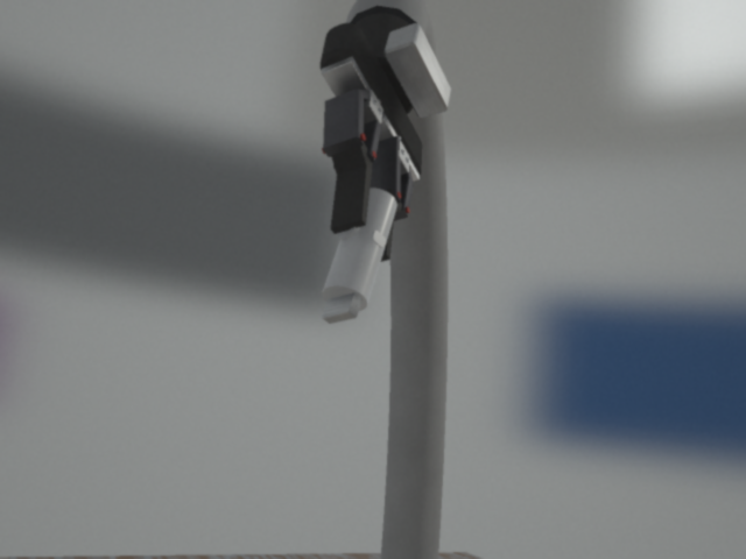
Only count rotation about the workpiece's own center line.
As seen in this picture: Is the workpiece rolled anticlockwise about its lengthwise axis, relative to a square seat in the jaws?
Yes
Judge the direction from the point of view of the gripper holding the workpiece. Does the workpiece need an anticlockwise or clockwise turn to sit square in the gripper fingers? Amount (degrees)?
Anticlockwise, 14°
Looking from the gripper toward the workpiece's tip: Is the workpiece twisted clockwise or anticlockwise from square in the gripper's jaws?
Clockwise
